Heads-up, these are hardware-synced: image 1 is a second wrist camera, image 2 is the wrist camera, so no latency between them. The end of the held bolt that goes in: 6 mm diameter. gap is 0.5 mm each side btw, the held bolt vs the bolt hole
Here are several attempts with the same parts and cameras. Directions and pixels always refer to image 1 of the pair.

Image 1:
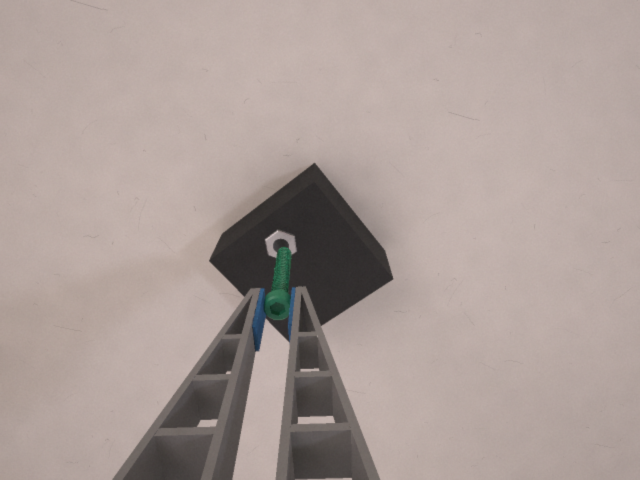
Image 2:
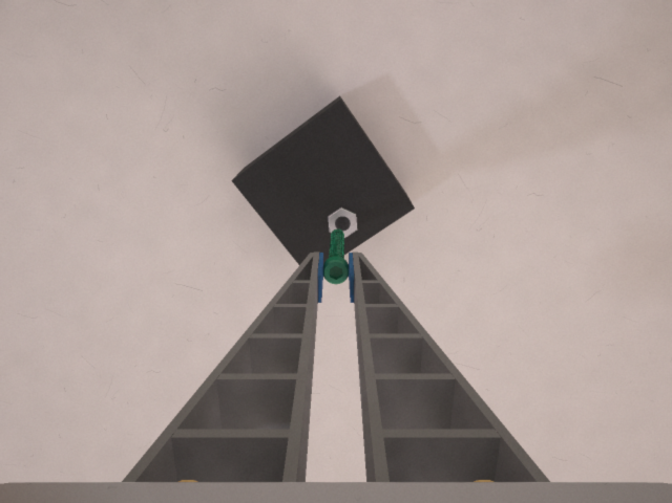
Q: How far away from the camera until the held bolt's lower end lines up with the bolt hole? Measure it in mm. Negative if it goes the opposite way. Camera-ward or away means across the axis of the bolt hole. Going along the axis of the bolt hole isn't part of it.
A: 2
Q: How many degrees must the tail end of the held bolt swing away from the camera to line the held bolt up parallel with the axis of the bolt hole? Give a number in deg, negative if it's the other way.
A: 0
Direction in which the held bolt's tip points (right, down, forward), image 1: [-0.02, -0.41, 0.91]

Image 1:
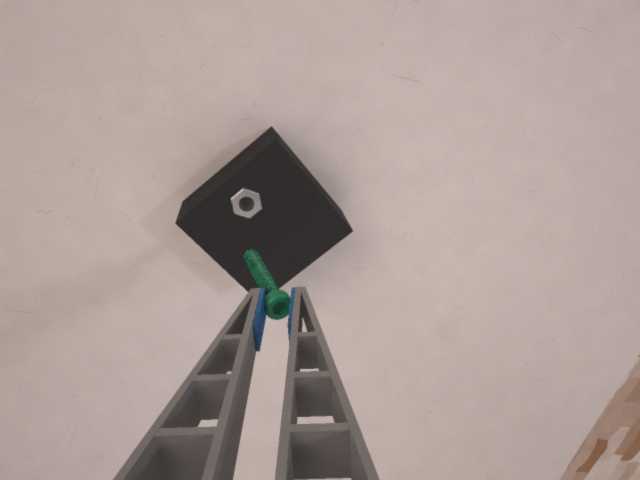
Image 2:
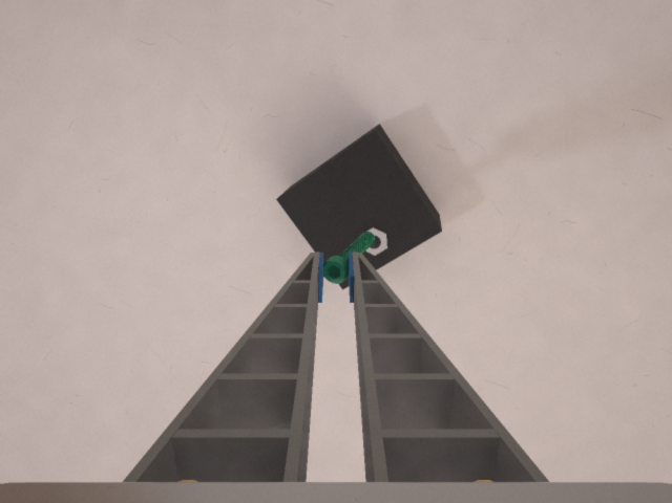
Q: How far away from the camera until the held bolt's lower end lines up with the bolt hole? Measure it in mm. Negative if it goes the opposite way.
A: -12
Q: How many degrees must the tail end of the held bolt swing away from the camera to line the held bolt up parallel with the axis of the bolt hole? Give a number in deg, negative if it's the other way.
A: 0
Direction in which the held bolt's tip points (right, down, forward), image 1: [-0.35, -0.39, 0.85]
